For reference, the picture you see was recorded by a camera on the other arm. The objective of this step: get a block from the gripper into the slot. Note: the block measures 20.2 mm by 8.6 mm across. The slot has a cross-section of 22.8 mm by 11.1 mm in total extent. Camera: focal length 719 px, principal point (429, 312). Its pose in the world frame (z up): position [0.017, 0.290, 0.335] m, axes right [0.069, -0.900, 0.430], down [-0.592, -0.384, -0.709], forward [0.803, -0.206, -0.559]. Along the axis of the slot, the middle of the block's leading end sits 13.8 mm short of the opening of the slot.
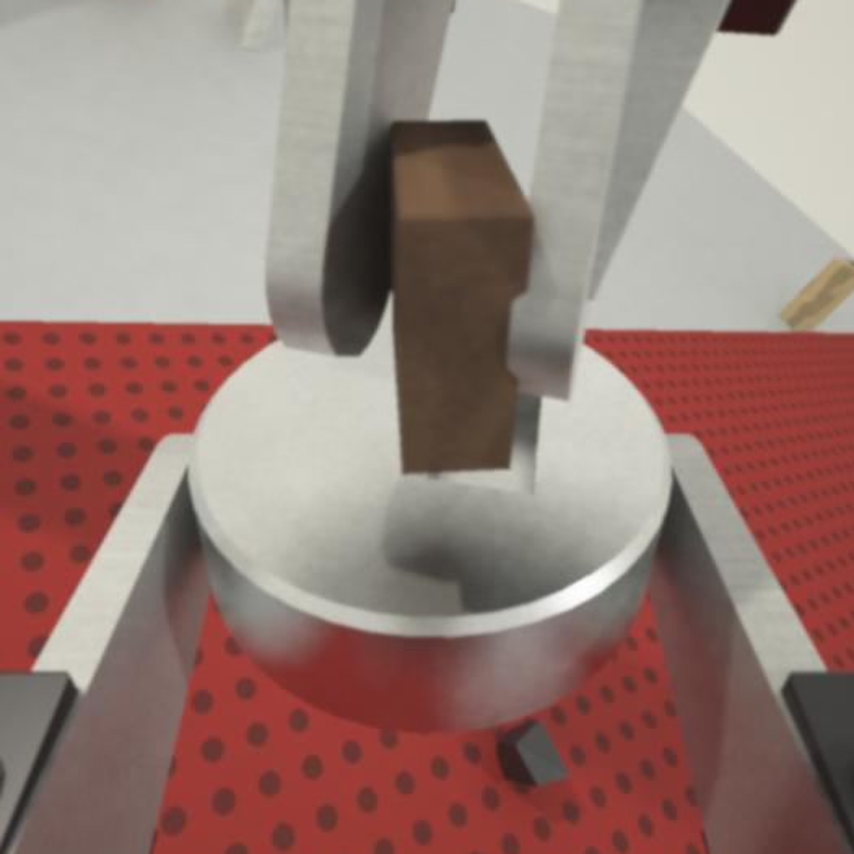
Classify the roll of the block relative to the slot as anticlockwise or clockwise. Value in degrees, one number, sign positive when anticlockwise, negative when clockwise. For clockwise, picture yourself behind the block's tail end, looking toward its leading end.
+15
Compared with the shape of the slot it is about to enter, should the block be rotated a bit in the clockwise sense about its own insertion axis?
Yes
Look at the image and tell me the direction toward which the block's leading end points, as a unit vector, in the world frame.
[-0.09, -0.42, -0.90]
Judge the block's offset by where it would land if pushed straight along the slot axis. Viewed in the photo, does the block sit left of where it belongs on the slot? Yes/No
Yes
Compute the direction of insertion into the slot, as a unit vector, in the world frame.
[-0.09, -0.42, -0.90]
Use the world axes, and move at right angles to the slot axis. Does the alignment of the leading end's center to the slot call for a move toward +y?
no
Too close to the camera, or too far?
Too close.
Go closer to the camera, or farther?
Farther.
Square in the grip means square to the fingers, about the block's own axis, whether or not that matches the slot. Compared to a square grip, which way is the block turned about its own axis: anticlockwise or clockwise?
anticlockwise
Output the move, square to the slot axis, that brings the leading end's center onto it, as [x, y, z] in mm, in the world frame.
[14.1, -5.3, 1.1]
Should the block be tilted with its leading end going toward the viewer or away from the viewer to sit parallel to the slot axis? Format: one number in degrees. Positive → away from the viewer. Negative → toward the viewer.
0
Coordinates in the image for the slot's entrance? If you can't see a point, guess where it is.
(491, 416)
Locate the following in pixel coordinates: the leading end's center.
(443, 395)
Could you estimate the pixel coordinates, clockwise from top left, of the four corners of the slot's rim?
(459, 356), (545, 366), (533, 494), (426, 478)
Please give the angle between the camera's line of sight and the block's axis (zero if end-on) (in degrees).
52
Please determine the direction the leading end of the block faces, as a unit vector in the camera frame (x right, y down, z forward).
[-0.01, 0.85, 0.52]
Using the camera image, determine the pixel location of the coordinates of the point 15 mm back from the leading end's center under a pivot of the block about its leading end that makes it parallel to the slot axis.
(448, 245)
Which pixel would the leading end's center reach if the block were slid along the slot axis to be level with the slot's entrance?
(440, 504)
